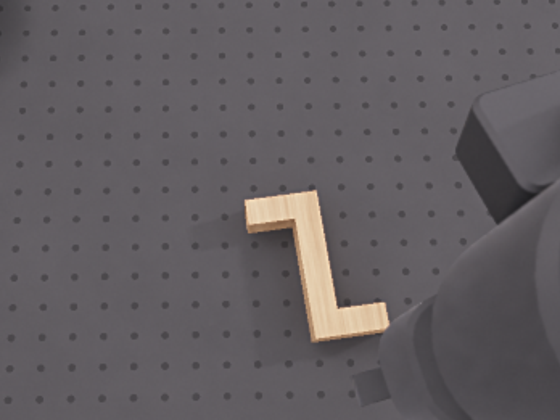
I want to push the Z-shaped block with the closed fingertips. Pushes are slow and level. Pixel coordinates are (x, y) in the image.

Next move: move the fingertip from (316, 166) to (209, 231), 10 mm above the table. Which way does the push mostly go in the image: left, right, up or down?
left

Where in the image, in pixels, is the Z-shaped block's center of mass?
(314, 266)

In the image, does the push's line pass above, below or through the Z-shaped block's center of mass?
Above it

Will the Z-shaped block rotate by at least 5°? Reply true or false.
true
